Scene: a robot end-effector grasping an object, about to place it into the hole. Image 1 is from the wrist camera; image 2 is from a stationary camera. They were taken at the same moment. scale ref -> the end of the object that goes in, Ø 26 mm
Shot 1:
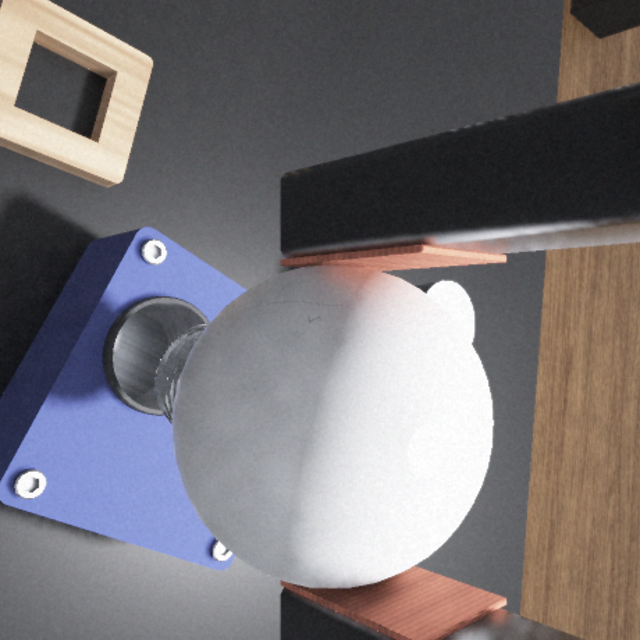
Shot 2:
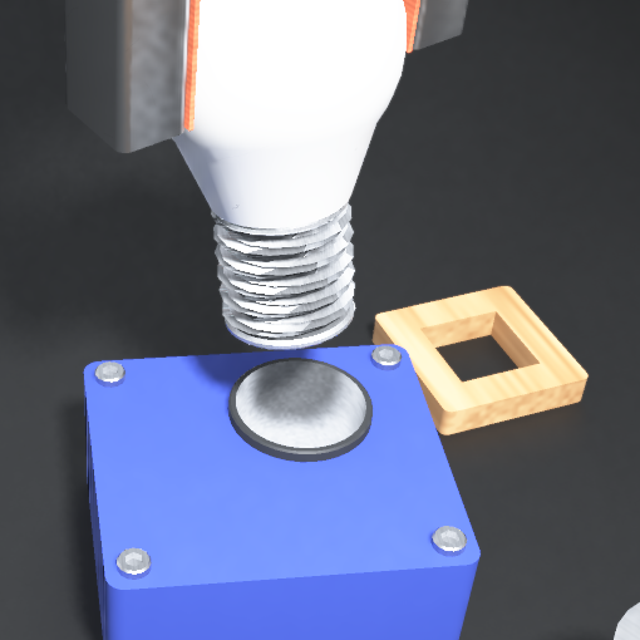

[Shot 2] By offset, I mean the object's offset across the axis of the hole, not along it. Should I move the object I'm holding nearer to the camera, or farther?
I should move it farther.
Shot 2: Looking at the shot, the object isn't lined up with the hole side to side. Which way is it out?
Left
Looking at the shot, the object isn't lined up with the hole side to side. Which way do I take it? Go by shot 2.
Right
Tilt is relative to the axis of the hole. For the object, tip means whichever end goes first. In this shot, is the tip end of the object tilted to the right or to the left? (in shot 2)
It's tilted to the right.
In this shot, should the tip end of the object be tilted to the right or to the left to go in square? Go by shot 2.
It should be tilted to the left.
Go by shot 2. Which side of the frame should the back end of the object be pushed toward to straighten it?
Right
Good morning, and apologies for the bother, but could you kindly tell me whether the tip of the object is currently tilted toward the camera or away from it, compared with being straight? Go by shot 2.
Toward
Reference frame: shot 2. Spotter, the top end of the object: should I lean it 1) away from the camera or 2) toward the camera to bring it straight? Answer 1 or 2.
2
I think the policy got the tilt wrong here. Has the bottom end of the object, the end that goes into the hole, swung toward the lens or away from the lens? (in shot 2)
toward
